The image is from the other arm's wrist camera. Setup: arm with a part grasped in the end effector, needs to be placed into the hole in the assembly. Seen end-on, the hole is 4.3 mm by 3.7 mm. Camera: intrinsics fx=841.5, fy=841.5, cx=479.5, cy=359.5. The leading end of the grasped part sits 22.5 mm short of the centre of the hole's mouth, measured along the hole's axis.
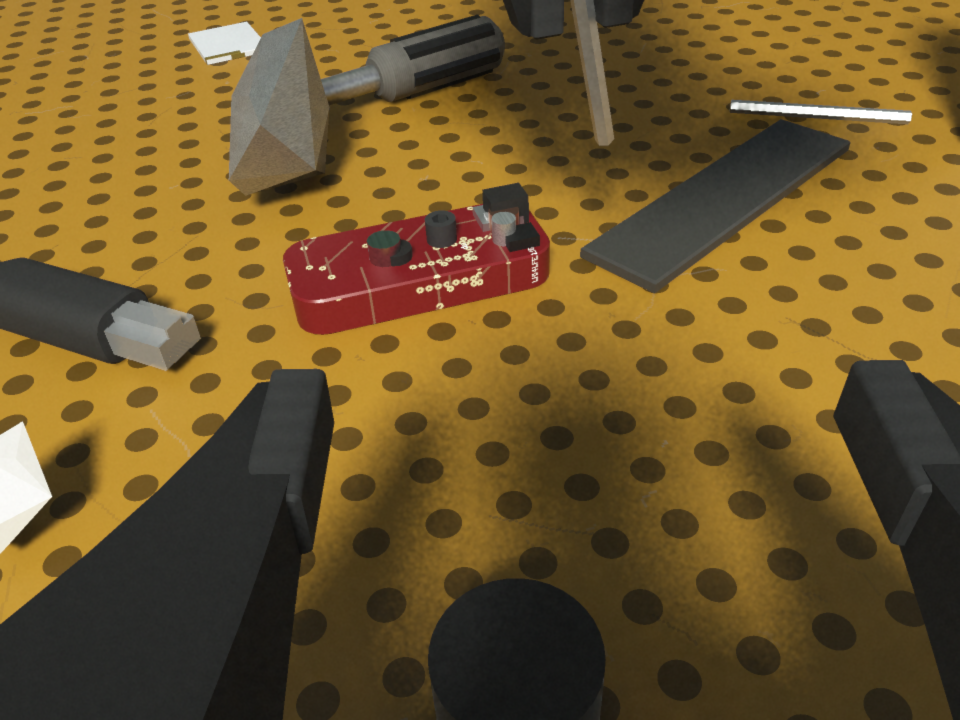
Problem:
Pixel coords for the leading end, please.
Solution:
(604, 140)

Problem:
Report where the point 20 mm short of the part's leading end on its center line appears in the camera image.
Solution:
(592, 63)

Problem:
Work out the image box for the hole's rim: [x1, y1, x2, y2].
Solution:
[431, 214, 448, 223]

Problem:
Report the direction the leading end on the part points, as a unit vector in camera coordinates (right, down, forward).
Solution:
[0.24, 0.51, 0.82]

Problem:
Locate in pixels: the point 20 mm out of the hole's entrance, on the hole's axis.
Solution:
(433, 139)

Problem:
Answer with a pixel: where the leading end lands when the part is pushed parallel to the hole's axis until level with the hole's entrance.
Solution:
(599, 232)

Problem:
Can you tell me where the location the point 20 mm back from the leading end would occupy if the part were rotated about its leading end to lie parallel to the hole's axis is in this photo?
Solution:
(610, 44)

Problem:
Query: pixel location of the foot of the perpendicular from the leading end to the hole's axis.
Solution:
(432, 129)

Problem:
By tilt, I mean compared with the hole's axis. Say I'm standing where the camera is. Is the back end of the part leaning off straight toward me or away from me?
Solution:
Toward

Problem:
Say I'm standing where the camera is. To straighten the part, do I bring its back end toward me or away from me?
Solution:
Away

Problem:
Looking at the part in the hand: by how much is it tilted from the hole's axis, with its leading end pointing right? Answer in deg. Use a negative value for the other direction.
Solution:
+11

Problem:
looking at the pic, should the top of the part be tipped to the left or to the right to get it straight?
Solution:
right

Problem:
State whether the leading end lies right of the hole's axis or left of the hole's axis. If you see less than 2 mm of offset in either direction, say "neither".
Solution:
Right

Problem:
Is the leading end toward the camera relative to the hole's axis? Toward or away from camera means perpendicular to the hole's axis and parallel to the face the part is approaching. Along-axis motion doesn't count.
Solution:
Yes

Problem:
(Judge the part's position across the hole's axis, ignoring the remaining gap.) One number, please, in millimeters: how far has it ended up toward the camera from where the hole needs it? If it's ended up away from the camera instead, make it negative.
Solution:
+7 mm
